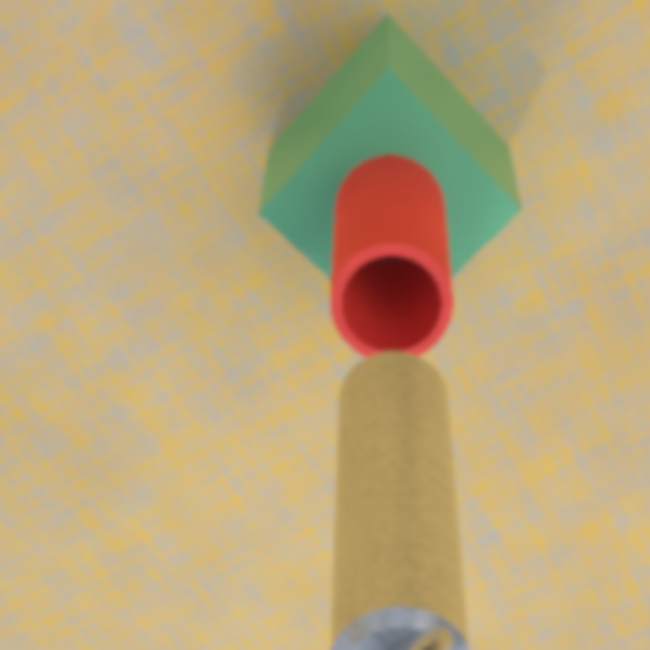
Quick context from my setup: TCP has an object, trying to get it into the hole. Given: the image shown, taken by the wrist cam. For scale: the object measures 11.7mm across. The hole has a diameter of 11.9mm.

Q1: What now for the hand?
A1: It's lined up and straight, so guide it straight in.
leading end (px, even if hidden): (393, 397)
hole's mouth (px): (391, 304)
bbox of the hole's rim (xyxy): [341, 255, 441, 351]
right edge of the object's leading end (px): (437, 396)
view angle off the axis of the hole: 25°
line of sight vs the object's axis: 29°
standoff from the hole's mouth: 21.8 mm
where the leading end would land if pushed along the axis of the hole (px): (391, 304)
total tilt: 0°
